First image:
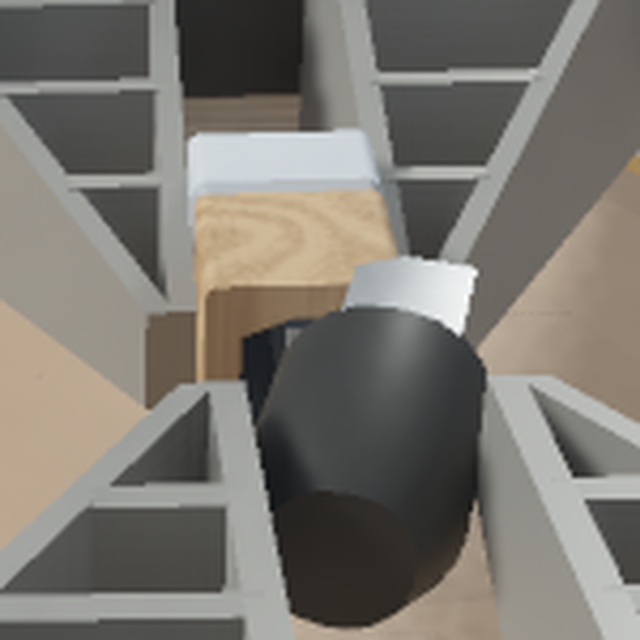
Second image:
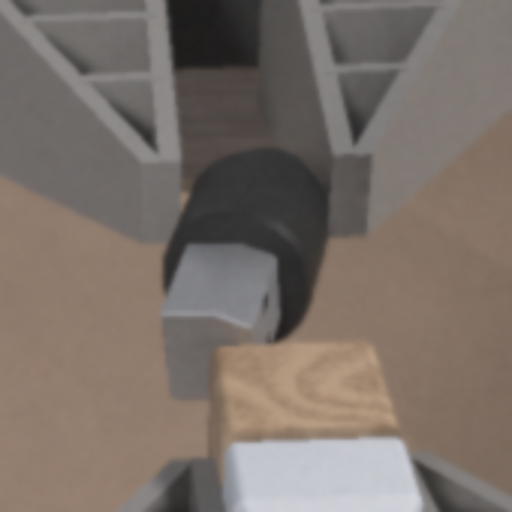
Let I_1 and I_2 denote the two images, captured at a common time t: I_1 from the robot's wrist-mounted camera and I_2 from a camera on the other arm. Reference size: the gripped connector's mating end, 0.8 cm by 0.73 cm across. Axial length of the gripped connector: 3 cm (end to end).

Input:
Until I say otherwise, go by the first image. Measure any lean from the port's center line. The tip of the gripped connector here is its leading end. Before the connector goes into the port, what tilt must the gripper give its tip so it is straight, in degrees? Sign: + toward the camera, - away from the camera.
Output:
+6°
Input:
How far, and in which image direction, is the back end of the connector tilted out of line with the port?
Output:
13° to the left
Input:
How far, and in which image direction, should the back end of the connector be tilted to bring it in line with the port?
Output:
13° to the right
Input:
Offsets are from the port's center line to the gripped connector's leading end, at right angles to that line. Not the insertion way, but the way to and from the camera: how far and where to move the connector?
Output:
3.6 mm farther from the camera
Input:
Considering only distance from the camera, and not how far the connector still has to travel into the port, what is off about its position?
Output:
It is too close to the camera
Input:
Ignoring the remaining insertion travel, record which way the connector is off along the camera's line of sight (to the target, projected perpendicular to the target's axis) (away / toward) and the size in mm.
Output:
Toward, 3.6 mm
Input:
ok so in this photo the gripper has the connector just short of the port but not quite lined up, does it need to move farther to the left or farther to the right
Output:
farther to the left
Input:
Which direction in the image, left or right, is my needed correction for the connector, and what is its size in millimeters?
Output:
Left, 7.3 mm
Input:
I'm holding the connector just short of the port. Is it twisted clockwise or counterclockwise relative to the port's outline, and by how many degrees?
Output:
Clockwise, 5 degrees.
